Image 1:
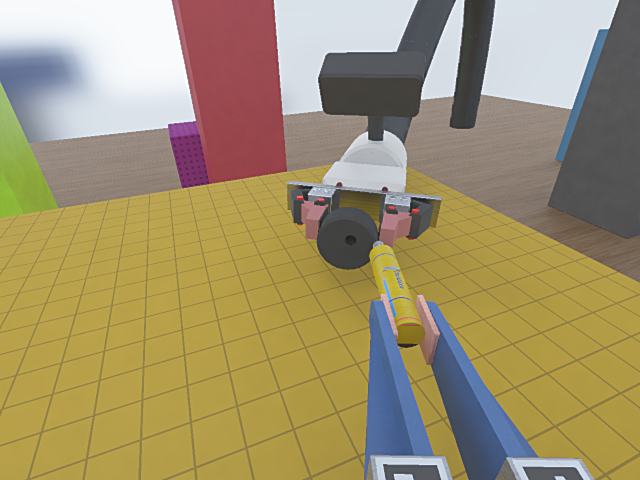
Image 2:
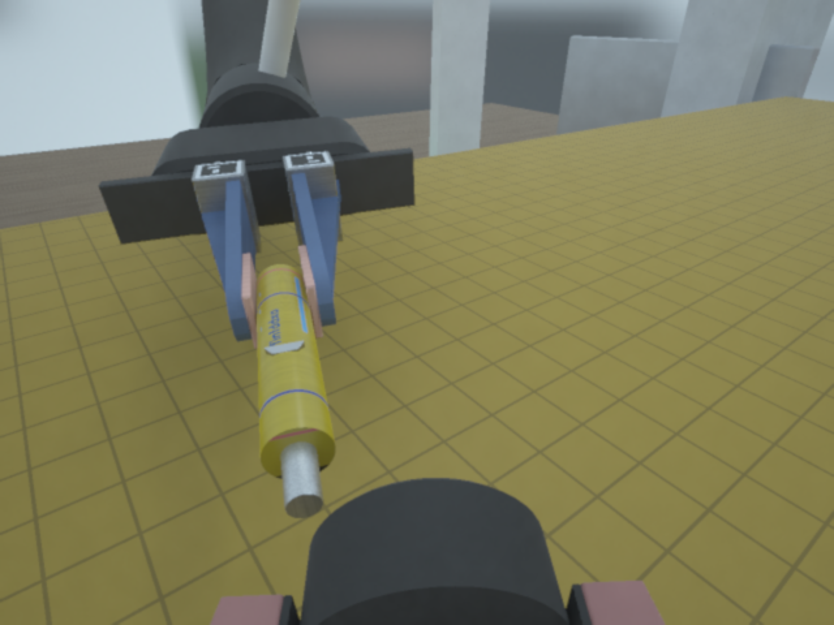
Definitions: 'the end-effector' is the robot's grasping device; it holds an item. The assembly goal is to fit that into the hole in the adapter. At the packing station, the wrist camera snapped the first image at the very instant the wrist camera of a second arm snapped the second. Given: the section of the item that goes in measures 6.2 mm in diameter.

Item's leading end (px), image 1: (378, 245)
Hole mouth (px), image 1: (350, 240)
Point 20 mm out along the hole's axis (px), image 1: (345, 257)
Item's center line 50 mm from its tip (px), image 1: (396, 299)
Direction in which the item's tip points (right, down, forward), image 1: [0.00, -0.49, 0.87]
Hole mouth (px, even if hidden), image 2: (408, 535)
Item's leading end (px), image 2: (304, 506)
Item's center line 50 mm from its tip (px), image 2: (285, 331)
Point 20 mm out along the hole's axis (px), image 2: (404, 436)
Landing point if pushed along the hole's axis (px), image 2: (300, 535)
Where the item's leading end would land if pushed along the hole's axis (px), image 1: (378, 241)
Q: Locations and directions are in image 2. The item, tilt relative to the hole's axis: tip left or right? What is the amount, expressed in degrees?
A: Right, 12.3°
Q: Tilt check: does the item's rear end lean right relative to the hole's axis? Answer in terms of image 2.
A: No
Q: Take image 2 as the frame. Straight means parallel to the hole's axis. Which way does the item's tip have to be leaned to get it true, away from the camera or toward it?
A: Away
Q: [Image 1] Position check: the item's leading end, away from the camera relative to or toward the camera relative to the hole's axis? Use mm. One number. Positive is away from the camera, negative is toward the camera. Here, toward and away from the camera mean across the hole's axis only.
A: -3.0
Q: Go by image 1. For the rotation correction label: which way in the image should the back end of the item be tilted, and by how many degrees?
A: Left, 12.3°
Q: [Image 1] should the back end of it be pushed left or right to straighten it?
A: left
